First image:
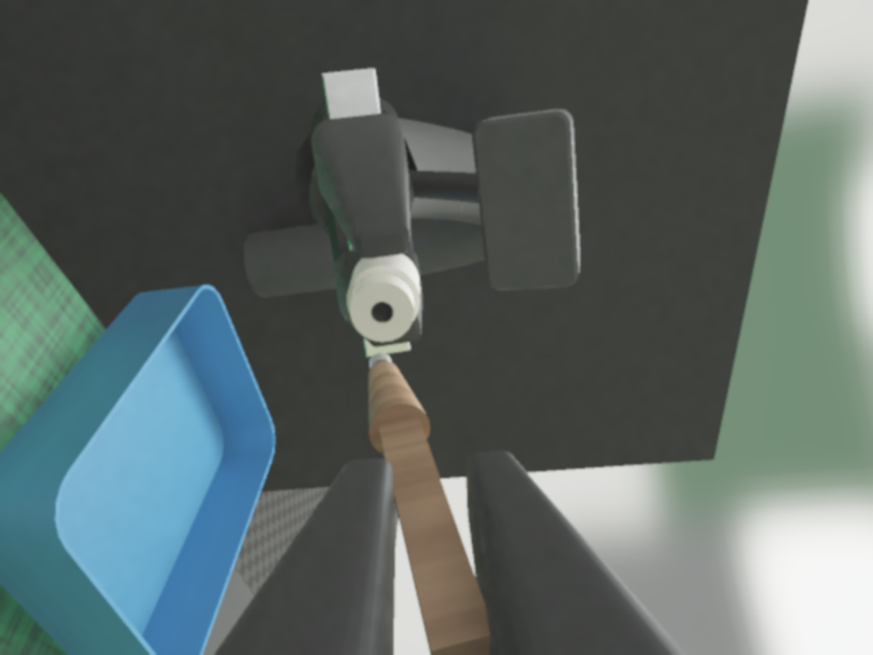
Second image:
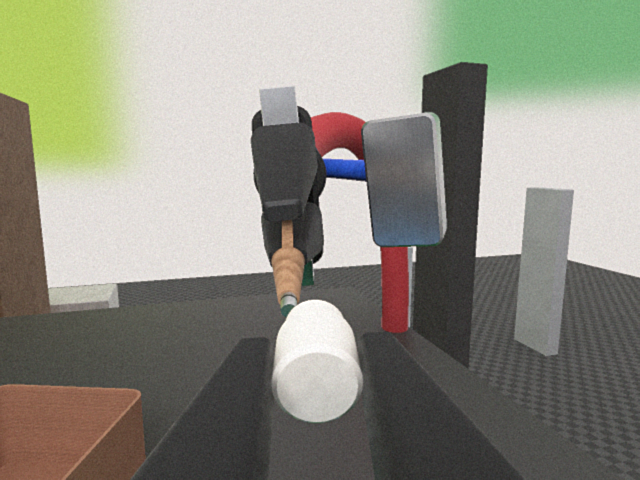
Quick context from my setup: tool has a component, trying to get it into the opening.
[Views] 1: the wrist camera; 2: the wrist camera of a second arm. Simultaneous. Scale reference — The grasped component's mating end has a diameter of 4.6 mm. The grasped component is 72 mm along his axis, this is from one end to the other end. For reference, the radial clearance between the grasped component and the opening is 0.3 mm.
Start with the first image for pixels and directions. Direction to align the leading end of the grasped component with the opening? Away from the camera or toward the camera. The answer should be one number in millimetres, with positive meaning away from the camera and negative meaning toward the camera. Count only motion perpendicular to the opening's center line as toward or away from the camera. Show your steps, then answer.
The first image: tip at (379, 361), opening at (382, 312)
The second image: tip at (288, 310), opening at (315, 327)
Let g be the gap along the axis, d the offset away from the first image's camera, and s the offset to the right in the first image
s ≈ 0.6 mm
In the first image it looks 10.6 mm out along the axis: 0.35 g + 0.94 d - 0.01 s = 10.6
In the second image it looks 4.7 mm out along the axis: 0.47 g - 0.2 d + 0.86 s = 4.7
Solving: g = 11.8 mm, d = 6.9 mm
Answer: -6.9
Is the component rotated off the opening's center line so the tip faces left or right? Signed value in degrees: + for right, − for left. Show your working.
Tip at (379, 361)
50 mm back along its center line: (425, 517)
If it were straight, that would be at (364, 517)
The difference has a component of 60.6 px right
At about 7.2 px/mm, that's 60.6 / 7.2 = 8.4 mm
Its tail end leans asin(8.4 / 50) = 10° that way, so its tip points left
Answer: -10
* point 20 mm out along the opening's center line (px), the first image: (378, 347)
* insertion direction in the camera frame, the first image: [-0.05, -0.37, 0.93]
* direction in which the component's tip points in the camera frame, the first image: [-0.21, -0.38, 0.90]
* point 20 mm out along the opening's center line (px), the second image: (313, 294)
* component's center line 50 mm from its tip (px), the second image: (287, 232)
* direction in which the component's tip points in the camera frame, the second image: [0.07, 0.44, -0.90]
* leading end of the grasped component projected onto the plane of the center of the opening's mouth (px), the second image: (287, 332)
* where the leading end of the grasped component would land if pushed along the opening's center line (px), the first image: (382, 340)
